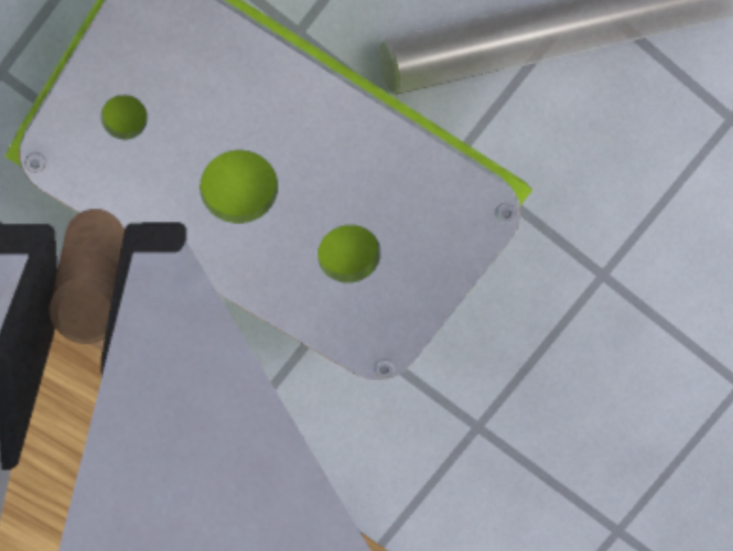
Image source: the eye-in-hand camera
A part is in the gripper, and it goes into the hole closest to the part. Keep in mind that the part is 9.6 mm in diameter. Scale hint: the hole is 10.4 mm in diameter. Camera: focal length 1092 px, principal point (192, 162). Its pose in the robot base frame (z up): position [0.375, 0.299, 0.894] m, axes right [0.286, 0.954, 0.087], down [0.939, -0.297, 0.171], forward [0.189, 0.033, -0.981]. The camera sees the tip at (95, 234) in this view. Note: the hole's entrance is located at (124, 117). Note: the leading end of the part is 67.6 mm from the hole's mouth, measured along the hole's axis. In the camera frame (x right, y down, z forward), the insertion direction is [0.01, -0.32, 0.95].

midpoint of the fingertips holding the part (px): (92, 270)
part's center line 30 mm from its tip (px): (86, 305)
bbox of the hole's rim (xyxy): [100, 94, 147, 139]
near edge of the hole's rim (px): (129, 95)
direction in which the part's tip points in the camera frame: [-0.05, -0.25, 0.97]
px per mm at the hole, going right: 4.6
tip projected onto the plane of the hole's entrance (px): (124, 117)

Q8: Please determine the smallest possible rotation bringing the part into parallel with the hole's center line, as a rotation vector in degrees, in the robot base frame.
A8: [4, 3, 0]

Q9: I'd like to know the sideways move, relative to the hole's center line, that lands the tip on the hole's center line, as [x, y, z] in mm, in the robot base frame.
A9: [0.0, 0.0, 0.0]

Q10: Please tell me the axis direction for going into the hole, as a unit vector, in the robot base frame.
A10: [-0.12, 0.14, -0.98]

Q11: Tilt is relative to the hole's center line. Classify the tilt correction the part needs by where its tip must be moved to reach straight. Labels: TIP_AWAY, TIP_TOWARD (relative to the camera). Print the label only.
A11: TIP_TOWARD

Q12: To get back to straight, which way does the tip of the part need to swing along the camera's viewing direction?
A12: Toward the camera
